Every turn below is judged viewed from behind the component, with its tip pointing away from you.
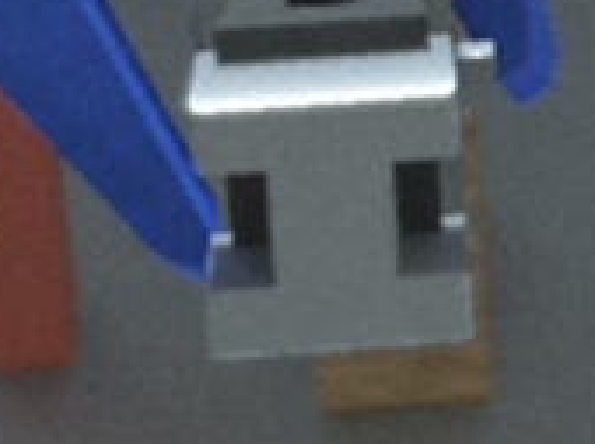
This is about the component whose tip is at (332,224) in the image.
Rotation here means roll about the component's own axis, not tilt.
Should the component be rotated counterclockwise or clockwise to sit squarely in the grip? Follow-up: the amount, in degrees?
clockwise, 28°
